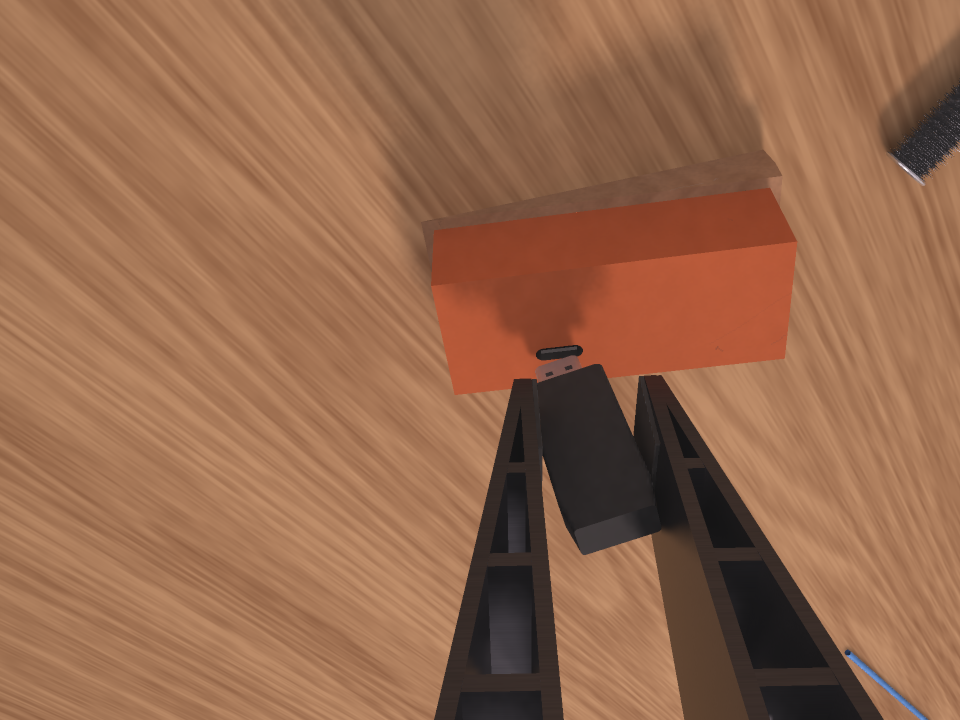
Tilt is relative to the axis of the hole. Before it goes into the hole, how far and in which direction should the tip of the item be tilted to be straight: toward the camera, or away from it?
2° toward the camera

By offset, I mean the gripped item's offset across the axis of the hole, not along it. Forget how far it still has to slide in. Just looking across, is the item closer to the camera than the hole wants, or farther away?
farther away

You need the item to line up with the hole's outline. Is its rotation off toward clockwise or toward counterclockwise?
It's off toward counterclockwise.

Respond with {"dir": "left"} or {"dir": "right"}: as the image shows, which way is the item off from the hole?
{"dir": "left"}

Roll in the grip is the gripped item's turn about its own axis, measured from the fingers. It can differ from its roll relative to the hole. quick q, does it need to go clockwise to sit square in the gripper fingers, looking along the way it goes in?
yes

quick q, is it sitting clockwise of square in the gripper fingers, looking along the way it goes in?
no

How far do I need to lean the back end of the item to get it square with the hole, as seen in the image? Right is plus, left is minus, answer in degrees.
-9°

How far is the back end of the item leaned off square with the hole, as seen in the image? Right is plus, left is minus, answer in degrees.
9°
